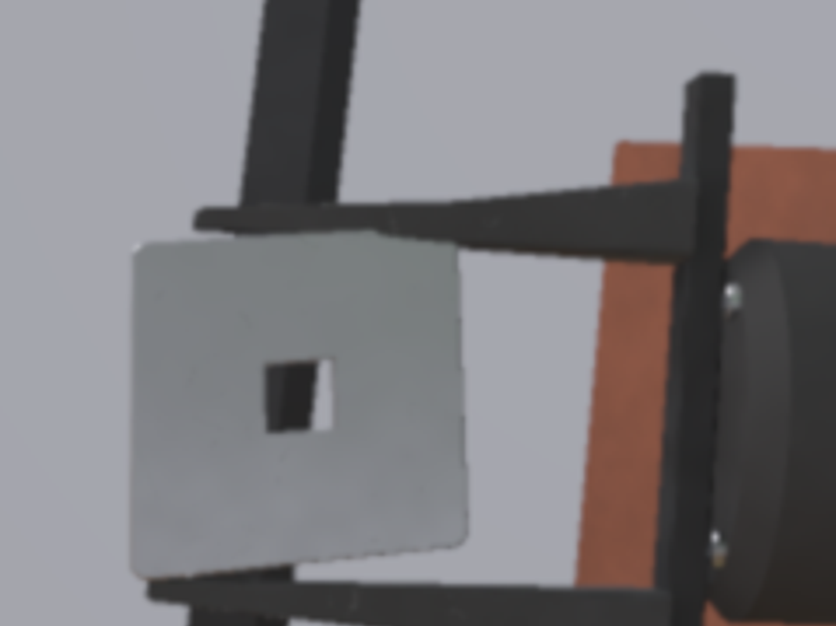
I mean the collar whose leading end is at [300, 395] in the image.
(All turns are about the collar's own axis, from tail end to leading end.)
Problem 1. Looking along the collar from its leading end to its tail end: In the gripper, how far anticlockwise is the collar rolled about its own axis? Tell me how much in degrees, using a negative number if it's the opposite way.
7
